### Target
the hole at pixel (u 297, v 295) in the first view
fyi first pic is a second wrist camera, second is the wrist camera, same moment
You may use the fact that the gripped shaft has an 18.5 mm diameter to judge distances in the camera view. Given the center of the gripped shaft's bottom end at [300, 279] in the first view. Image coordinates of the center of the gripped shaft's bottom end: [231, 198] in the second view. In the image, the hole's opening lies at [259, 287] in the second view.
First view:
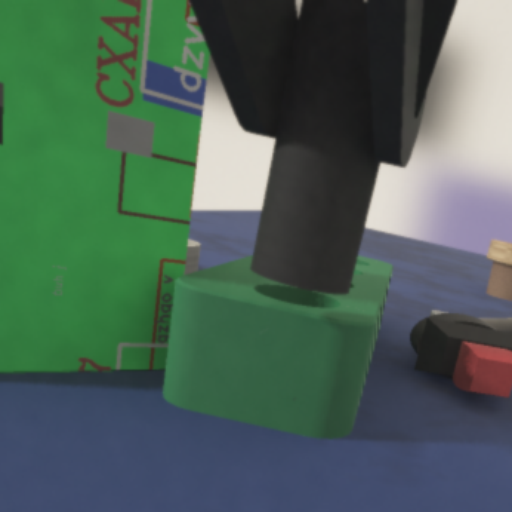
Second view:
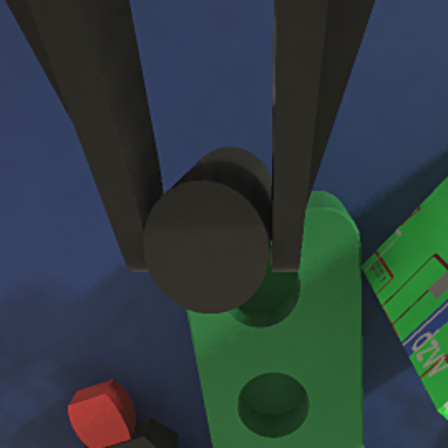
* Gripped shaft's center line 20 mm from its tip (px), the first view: [325, 168]
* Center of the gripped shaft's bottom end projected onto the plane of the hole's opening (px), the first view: [294, 315]
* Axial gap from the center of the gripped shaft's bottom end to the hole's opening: 6.9 mm
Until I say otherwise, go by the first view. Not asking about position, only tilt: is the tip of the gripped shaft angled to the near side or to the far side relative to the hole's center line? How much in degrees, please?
0°
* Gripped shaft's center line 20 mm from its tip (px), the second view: [222, 218]
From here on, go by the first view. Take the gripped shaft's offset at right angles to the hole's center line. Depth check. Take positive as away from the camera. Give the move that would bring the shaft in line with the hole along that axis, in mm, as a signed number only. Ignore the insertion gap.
+20.7
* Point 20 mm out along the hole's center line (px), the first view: [313, 204]
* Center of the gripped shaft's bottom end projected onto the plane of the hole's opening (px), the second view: [233, 193]
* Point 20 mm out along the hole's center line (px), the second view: [258, 314]
